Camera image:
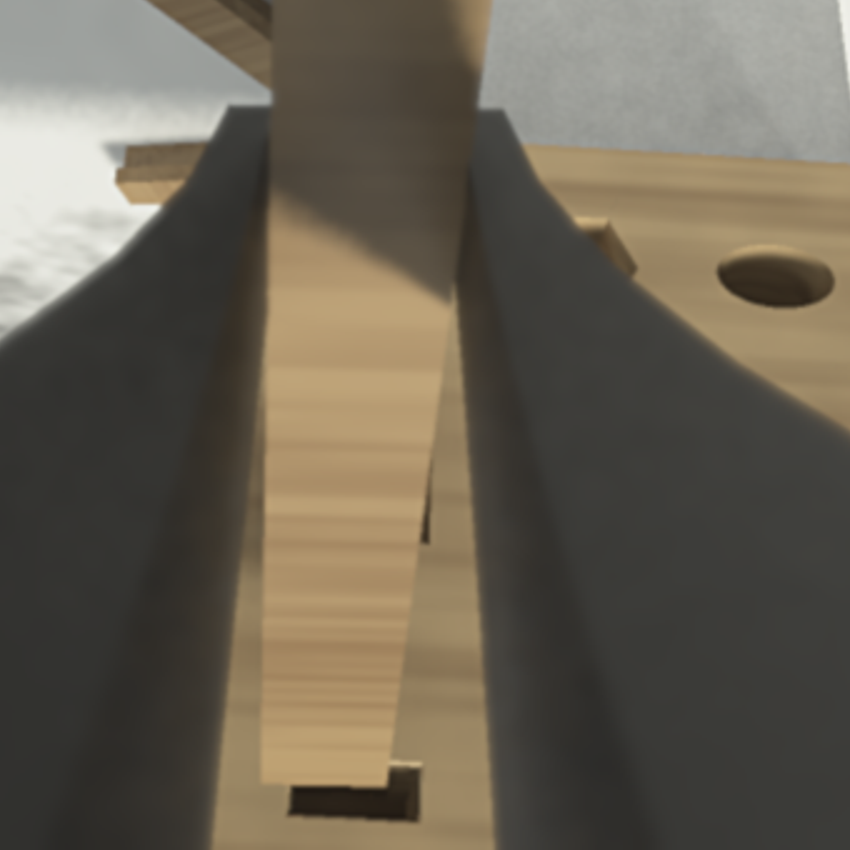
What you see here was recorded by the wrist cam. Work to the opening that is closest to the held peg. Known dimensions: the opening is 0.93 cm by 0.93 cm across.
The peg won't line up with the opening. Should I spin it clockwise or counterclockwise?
Spin it 2° clockwise.
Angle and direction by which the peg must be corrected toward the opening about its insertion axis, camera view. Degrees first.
2° clockwise
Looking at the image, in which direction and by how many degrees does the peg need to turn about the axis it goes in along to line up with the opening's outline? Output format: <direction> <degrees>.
clockwise 2
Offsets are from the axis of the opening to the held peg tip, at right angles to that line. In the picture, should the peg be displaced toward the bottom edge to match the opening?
Yes
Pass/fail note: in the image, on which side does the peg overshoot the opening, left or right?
Left
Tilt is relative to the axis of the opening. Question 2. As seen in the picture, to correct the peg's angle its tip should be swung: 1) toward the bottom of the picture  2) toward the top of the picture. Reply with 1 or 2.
2
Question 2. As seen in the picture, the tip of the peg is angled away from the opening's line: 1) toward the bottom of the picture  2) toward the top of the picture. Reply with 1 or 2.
1
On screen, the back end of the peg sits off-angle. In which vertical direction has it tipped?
Up
